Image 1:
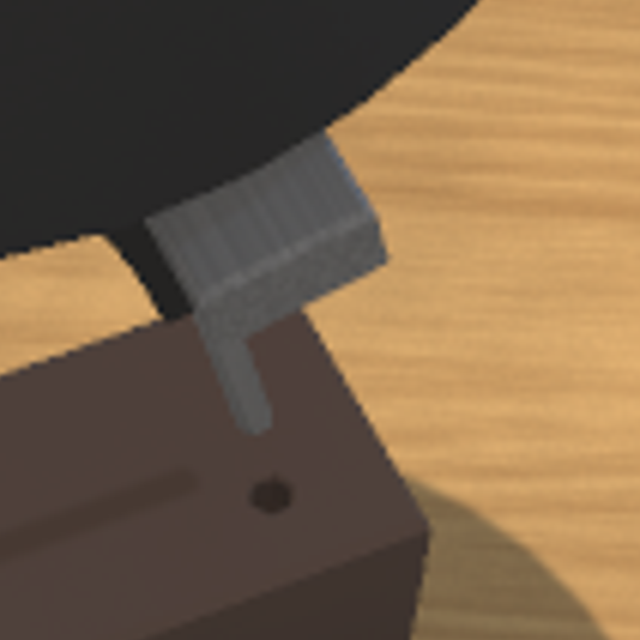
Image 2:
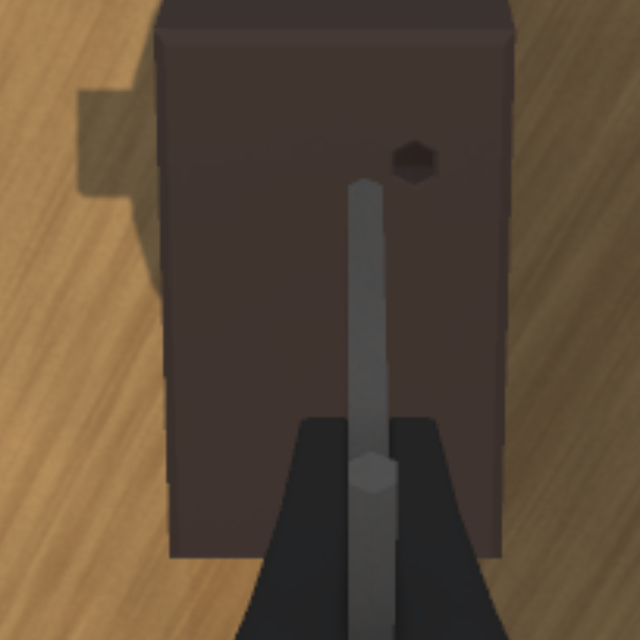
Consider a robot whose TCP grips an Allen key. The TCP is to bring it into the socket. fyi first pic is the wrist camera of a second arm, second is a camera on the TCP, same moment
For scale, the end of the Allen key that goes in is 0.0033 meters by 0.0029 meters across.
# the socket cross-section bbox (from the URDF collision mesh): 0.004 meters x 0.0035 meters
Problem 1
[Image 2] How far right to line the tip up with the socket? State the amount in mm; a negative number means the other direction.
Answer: 4.3
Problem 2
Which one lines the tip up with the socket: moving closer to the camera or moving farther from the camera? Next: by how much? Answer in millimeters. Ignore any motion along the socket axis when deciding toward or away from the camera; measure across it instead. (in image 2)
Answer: 0.3 mm farther
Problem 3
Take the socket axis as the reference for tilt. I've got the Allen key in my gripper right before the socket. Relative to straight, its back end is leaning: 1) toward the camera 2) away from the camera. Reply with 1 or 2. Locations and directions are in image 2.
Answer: 2
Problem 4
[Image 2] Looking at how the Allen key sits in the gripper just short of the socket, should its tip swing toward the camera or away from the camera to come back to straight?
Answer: Its tip should swing 14° away from the camera.
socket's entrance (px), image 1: [271, 494]
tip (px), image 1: [255, 421]
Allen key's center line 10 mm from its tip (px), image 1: [234, 368]
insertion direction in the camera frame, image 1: [-0.05, 0.52, 0.85]
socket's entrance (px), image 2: [414, 165]
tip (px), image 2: [365, 192]
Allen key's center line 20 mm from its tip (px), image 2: [367, 361]
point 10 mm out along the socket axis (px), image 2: [417, 215]
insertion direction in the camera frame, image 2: [0.01, -0.29, 0.96]
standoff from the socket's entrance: 5.8 mm
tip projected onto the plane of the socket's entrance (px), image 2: [364, 163]
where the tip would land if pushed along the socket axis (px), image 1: [252, 457]
